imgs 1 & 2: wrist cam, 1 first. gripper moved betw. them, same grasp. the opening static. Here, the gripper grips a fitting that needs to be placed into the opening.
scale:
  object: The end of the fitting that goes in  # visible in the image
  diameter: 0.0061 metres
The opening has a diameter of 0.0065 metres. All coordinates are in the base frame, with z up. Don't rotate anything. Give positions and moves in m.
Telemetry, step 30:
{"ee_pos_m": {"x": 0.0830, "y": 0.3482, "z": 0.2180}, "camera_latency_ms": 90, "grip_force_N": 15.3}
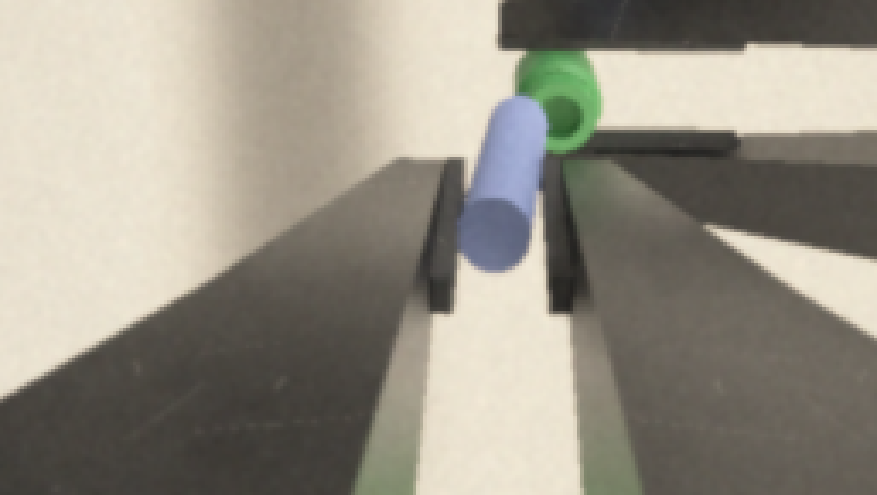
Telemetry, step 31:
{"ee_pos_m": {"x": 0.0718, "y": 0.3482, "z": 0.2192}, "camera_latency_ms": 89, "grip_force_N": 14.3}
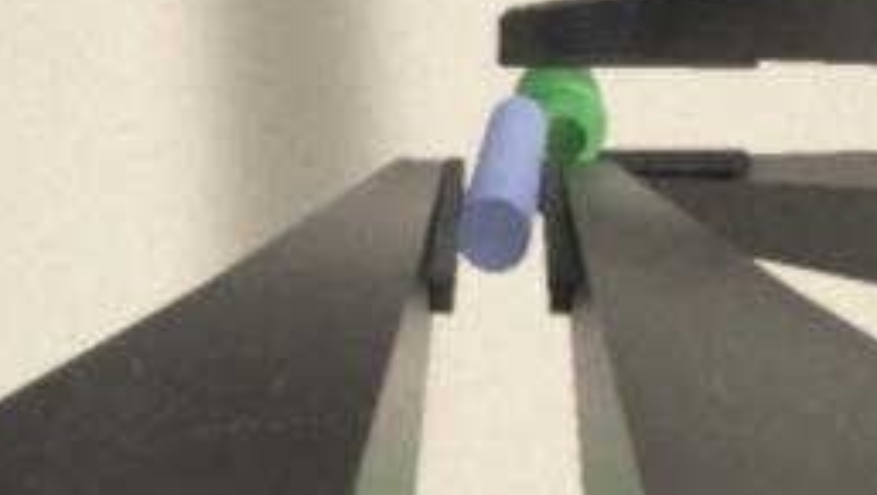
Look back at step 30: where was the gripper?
{"x": 0.0830, "y": 0.3482, "z": 0.2180}
